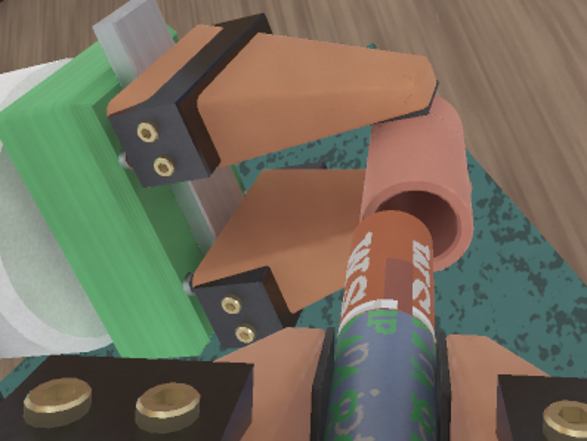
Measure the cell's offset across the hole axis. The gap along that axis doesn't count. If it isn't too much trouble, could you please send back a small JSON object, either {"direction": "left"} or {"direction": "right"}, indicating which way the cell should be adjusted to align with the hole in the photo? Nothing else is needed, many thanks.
{"direction": "right"}
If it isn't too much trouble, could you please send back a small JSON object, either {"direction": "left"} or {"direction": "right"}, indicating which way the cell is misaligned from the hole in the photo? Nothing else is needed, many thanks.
{"direction": "left"}
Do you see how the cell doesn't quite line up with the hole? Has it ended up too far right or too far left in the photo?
It's ended up too far left.
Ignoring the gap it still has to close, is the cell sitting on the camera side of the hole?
No
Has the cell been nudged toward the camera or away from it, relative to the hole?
Away from it
